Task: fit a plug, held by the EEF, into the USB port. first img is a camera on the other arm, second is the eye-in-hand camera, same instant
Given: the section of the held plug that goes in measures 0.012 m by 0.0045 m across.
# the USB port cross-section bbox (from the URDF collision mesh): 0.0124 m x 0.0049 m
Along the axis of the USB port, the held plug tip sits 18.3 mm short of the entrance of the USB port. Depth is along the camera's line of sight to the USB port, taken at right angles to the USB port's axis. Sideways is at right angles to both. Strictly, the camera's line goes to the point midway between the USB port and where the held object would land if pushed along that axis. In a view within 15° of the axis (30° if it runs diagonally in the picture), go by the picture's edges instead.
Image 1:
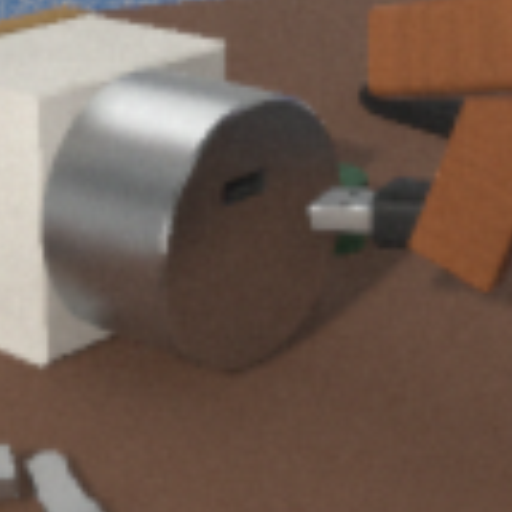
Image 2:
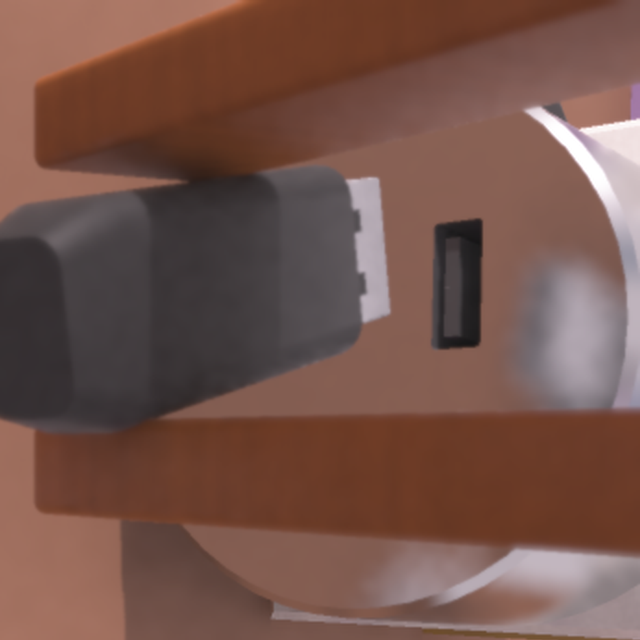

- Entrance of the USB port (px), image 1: [243, 187]
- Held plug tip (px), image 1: [321, 208]
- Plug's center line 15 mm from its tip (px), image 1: [399, 212]
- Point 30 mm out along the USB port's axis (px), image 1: [373, 222]
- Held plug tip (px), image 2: [360, 248]
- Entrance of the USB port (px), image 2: [456, 284]
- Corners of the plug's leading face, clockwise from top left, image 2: [330, 182], [379, 176], [391, 315], [342, 318]
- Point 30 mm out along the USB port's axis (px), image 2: [289, 221]
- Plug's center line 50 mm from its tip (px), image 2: [44, 323]
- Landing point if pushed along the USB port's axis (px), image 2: [456, 284]
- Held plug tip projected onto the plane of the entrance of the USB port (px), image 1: [244, 187]
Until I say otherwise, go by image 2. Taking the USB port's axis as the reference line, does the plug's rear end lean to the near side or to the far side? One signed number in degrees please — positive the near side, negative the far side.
12
